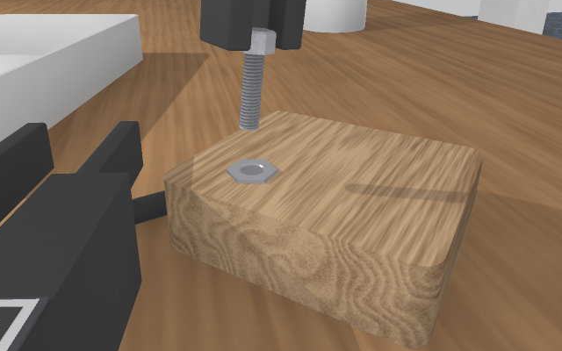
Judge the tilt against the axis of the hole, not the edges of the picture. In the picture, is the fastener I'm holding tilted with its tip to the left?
Yes
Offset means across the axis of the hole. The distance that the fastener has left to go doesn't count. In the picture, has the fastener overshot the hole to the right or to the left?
It has overshot to the left.
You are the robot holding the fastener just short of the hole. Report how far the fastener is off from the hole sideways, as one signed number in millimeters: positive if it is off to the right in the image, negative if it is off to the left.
-0.7 mm
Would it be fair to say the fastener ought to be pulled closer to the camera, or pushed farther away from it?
pushed
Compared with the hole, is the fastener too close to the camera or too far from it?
Too close
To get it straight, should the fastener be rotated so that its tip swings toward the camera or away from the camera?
Away from the camera
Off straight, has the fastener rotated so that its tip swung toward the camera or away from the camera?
Toward the camera
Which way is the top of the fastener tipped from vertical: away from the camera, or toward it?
away
